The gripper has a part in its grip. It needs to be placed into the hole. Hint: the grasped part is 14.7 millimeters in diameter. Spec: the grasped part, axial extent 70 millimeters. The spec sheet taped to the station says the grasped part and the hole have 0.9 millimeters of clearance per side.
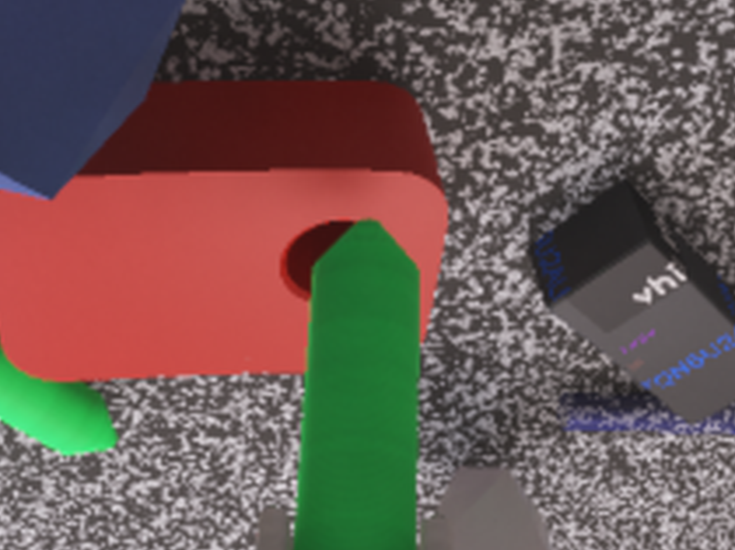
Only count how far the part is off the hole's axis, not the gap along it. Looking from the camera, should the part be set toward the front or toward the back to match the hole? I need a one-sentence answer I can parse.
It should be set toward the back.
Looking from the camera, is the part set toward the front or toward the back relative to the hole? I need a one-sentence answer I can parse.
It is set toward the front.
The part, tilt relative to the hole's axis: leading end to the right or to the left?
right
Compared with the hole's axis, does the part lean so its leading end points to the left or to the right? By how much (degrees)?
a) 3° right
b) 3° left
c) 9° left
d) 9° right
d
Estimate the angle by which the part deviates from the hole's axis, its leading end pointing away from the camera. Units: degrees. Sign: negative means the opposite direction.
-10
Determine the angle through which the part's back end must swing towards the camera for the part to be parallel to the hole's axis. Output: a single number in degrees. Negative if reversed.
10
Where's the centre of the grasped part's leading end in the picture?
(368, 226)
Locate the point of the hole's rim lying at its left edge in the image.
(286, 272)
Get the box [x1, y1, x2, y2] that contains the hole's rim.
[286, 224, 391, 302]
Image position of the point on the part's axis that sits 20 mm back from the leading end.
(363, 344)
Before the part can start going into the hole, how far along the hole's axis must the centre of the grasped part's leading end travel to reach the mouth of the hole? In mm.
8 mm
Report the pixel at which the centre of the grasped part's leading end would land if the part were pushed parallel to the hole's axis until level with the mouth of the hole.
(362, 189)
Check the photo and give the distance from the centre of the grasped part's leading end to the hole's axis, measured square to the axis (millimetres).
15
